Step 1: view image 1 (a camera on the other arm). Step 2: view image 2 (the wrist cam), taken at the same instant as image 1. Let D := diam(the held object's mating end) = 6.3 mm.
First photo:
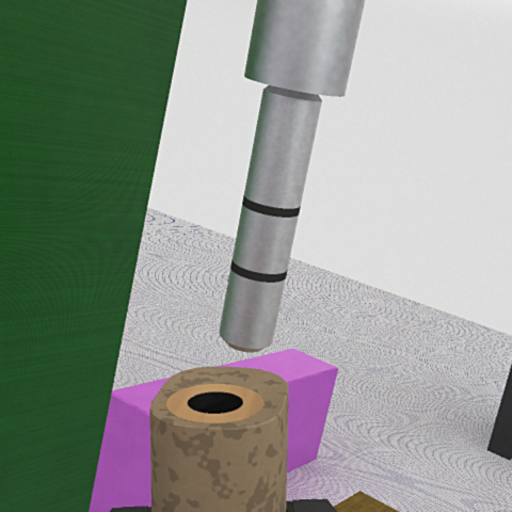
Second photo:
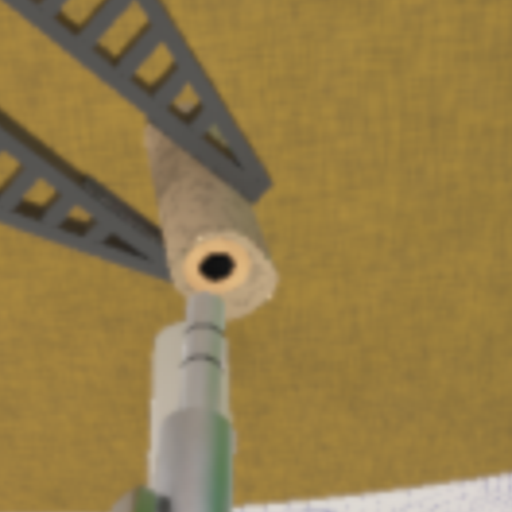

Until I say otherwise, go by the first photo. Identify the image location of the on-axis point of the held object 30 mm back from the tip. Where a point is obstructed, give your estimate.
(294, 85)
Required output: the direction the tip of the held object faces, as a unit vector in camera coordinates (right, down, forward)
[-0.18, 0.94, 0.29]
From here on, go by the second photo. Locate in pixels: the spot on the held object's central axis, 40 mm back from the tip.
(192, 485)
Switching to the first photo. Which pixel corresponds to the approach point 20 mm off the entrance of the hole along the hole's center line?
(215, 237)
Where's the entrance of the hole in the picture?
(215, 402)
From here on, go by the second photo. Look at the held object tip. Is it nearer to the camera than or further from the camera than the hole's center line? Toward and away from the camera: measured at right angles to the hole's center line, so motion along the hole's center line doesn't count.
further
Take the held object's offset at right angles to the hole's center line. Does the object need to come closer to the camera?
Yes.
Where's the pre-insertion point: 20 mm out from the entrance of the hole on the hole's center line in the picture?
(236, 338)
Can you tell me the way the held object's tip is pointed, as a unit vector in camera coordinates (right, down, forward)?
[0.04, -0.42, 0.91]
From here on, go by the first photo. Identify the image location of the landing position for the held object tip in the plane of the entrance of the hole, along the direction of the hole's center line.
(243, 405)
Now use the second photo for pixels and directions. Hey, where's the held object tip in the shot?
(206, 302)
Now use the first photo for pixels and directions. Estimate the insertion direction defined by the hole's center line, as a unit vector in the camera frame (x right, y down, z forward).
[-0.02, 0.98, 0.20]
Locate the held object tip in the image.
(244, 343)
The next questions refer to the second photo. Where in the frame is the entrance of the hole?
(217, 266)
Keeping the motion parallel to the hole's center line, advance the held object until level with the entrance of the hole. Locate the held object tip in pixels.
(200, 276)
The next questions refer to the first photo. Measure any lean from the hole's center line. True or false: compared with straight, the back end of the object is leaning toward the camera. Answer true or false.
true
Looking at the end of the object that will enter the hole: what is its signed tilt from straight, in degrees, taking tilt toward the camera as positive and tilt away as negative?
-6.2°
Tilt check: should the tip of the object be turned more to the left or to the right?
right
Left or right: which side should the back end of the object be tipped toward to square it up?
Left
